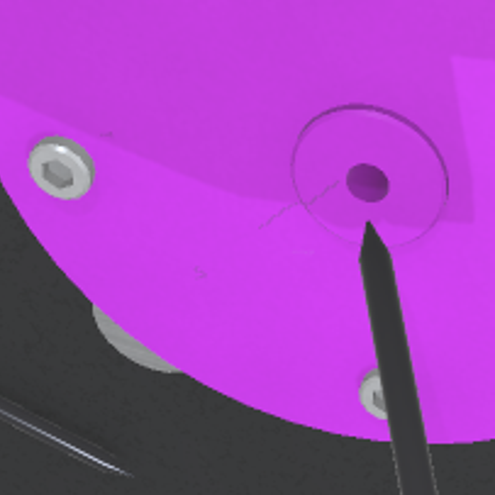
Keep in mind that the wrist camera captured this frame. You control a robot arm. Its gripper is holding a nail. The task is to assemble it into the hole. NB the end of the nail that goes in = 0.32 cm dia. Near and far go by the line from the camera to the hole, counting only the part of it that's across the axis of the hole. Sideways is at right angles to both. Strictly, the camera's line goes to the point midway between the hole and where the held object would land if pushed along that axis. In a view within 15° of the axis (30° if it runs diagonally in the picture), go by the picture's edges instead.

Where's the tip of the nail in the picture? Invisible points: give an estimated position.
(368,222)

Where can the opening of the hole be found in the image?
(367,183)

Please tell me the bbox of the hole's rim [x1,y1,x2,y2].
[345, 163, 389, 202]

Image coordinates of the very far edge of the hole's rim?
(360,200)

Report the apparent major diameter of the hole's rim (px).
45

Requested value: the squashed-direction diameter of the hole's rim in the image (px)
36

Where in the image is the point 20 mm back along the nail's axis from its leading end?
(397,380)

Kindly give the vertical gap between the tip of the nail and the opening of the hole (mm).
1

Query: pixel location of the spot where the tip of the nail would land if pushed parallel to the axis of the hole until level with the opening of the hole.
(370,216)

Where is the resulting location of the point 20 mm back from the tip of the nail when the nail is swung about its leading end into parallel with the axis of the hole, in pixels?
(318,347)

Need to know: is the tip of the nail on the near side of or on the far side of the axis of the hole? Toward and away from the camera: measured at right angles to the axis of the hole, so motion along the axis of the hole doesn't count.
Far side

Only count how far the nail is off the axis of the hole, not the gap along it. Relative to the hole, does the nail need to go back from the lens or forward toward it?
Forward toward the lens, 4 mm.

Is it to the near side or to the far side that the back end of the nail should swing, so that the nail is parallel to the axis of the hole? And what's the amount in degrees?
5° to the near side

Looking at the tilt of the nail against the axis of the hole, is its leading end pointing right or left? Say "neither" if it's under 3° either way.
Left

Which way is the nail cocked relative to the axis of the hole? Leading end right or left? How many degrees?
23° left

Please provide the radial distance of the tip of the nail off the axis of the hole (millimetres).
4
